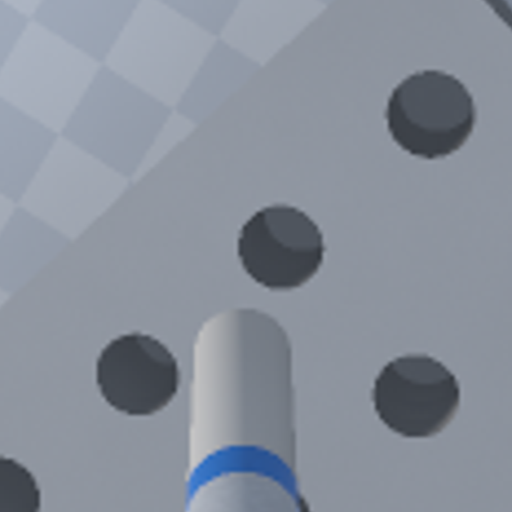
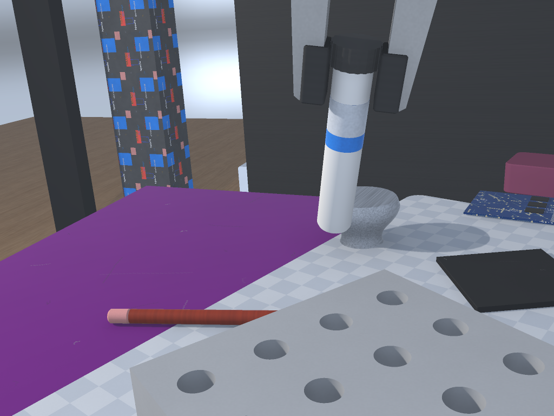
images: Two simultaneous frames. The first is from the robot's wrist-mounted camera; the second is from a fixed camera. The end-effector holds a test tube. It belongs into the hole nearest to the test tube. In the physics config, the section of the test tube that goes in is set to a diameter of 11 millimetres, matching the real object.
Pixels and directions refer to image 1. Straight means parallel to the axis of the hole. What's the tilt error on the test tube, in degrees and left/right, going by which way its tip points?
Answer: 8° left
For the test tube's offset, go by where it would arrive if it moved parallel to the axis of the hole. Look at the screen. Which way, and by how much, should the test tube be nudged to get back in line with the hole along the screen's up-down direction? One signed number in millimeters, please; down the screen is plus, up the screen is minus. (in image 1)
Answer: -3.8 mm
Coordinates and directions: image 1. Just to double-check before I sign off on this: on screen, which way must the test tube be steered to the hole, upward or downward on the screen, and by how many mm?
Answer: Upward, 3.8 mm
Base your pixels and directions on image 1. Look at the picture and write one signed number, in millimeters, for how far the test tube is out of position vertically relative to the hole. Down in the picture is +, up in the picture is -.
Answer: +3.8 mm
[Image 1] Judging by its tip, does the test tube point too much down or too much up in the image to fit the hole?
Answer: up
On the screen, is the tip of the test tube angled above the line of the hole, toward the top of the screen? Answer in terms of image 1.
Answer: Yes
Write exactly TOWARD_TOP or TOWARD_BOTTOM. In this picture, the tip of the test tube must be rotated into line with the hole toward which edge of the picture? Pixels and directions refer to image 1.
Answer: TOWARD_BOTTOM
